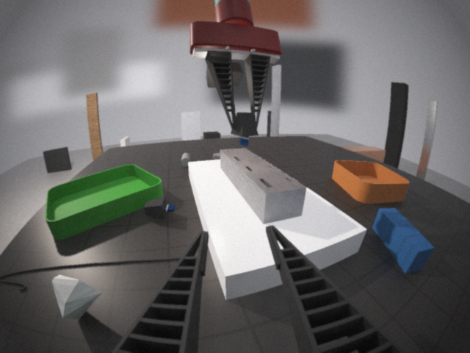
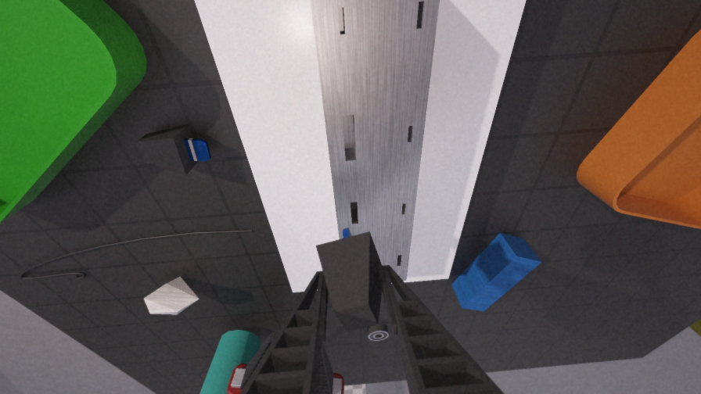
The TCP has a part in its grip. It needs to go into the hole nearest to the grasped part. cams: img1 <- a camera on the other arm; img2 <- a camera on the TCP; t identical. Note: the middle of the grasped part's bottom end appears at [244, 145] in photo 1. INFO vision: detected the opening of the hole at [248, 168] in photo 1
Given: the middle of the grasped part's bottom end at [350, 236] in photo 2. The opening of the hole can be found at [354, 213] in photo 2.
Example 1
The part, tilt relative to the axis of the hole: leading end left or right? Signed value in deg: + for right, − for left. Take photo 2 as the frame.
0
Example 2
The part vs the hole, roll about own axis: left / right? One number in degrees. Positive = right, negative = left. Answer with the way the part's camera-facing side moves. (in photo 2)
-13
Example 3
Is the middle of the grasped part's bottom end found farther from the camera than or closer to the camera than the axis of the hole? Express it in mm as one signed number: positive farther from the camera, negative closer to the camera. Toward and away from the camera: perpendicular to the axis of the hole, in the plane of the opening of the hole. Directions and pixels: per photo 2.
-9
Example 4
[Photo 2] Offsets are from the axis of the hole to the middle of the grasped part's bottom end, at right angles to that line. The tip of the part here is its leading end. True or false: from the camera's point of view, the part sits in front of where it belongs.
True
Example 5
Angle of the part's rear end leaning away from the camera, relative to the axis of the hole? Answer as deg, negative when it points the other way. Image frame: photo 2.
0
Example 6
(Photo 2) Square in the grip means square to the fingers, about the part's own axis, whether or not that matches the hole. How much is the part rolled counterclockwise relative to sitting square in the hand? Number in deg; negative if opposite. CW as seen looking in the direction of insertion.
13
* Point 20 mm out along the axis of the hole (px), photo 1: [249, 152]
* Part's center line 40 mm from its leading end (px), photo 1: [244, 112]
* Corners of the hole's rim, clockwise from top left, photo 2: [350, 202], [357, 201], [358, 223], [351, 223]
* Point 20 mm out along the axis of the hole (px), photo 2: [357, 238]
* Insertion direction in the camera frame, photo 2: [-0.06, -0.60, 0.79]
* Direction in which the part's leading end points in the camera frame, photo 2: [-0.06, -0.60, 0.80]
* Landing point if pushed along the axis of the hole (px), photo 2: [347, 201]
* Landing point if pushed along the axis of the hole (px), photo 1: [243, 166]
